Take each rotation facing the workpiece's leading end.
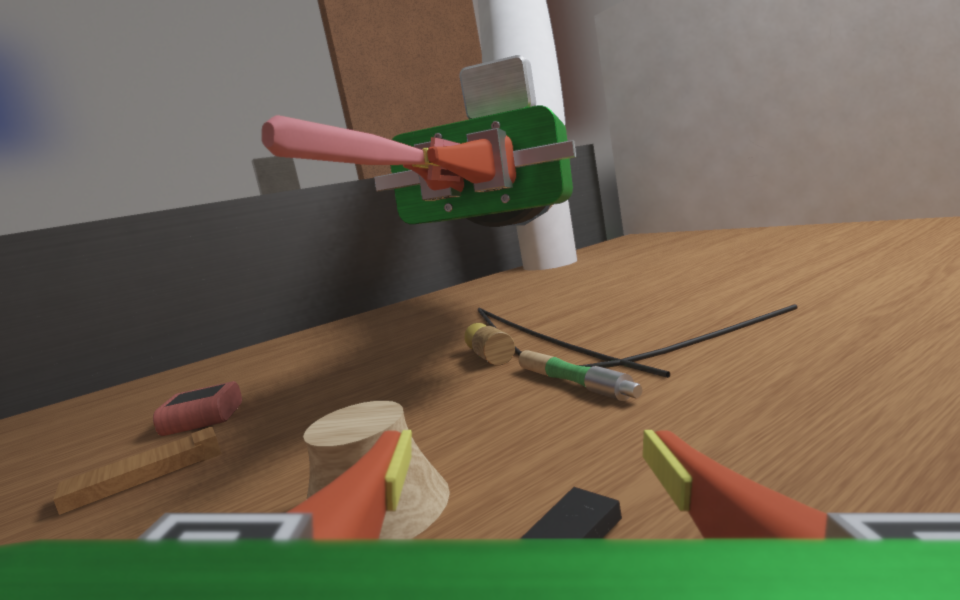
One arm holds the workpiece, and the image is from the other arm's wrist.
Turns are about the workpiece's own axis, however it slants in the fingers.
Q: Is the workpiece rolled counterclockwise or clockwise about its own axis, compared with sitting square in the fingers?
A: Clockwise
